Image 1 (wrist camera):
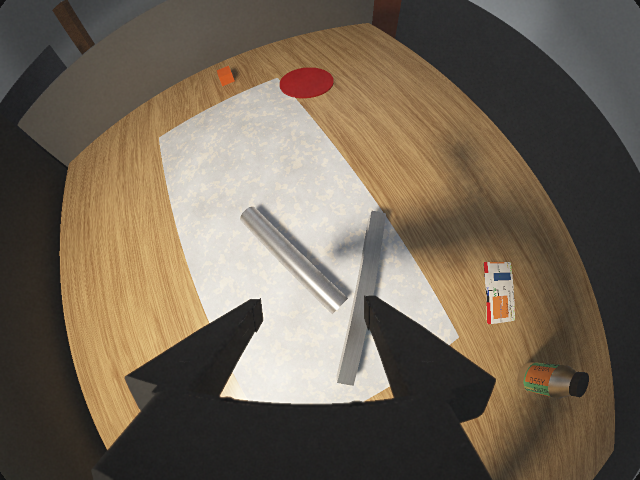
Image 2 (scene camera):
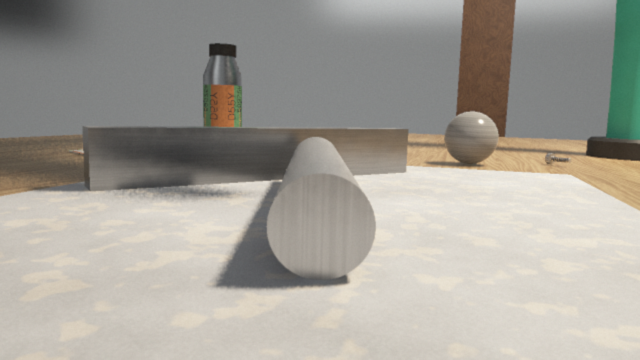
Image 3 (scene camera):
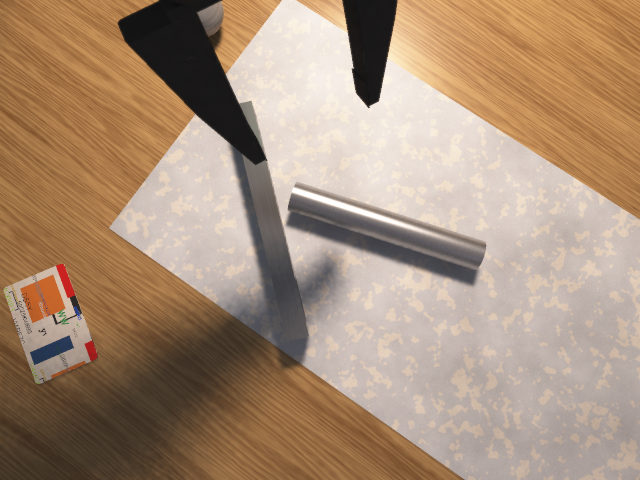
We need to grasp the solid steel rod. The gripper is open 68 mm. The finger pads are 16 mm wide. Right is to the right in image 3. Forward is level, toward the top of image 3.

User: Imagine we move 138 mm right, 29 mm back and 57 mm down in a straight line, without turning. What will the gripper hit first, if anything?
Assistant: Nothing
